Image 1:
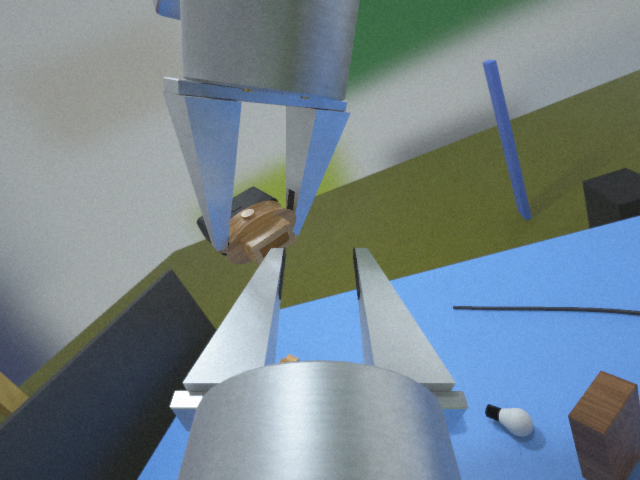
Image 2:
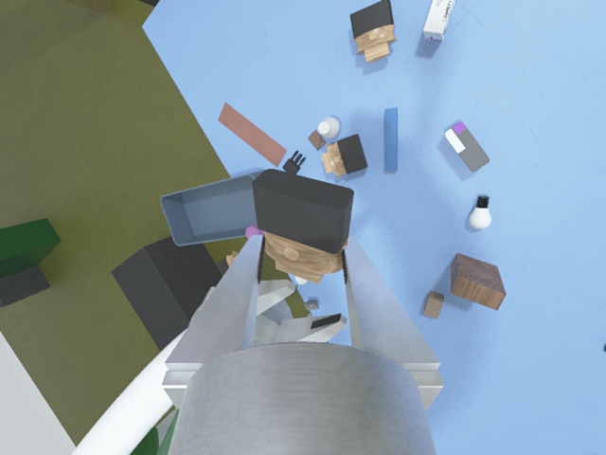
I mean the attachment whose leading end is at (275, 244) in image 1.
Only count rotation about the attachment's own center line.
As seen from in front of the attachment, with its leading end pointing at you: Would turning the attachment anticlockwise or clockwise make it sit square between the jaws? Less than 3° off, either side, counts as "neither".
Clockwise

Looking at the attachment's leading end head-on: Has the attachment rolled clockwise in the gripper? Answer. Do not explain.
No

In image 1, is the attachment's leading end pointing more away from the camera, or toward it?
Toward

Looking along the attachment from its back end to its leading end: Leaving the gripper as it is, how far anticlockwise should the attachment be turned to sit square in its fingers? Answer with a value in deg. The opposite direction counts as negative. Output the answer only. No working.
26

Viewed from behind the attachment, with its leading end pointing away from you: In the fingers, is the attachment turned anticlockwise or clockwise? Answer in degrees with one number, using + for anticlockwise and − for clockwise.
-26
